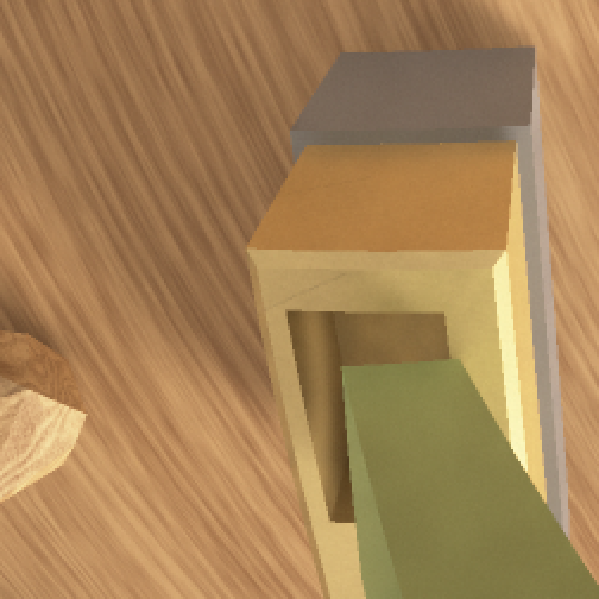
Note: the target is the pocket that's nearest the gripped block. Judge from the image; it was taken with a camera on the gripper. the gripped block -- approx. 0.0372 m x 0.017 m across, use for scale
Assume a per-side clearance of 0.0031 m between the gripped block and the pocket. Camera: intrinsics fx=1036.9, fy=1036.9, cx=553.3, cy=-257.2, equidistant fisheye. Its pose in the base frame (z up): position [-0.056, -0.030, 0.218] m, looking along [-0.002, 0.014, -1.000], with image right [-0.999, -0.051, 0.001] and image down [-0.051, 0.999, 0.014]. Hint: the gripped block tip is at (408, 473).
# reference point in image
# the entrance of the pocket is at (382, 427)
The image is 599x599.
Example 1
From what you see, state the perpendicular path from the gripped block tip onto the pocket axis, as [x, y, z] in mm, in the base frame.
[4.7, -3.3, 0.0]
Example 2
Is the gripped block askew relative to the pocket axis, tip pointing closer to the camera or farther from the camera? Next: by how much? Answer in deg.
farther, 17°
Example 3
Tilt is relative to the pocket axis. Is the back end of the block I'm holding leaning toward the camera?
Yes.
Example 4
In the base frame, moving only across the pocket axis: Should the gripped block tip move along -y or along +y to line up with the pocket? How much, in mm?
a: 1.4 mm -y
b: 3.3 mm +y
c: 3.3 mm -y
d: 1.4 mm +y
c
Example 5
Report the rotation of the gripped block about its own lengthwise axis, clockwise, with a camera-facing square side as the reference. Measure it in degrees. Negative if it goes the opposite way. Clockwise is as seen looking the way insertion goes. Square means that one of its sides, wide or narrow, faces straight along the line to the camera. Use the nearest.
12
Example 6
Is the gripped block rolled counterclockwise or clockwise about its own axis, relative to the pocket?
clockwise
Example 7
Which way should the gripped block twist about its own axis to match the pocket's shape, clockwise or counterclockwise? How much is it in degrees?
counterclockwise, 3°
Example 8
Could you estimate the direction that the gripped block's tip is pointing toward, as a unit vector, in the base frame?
[0.26, 0.25, -0.93]
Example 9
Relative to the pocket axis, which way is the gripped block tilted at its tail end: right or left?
right
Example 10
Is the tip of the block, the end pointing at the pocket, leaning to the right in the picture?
No
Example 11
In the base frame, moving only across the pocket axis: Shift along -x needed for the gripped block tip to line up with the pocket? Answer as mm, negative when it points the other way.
-4.7
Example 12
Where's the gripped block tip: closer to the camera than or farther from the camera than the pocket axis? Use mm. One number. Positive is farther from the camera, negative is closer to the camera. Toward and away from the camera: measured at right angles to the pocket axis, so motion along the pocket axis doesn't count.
2.5
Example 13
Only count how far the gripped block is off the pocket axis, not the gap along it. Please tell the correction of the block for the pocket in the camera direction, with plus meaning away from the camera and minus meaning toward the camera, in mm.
-2.5 mm
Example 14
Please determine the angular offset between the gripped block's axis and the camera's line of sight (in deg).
28°
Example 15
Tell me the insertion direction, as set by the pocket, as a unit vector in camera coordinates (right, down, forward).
[0.00, -0.01, 1.00]
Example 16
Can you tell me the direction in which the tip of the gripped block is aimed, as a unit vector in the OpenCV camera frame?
[-0.27, 0.22, 0.94]
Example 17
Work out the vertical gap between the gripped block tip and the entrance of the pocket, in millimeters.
6.8 mm
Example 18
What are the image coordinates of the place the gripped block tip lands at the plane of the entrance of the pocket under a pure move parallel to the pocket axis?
(413, 446)
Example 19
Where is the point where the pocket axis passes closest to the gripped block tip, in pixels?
(376, 454)
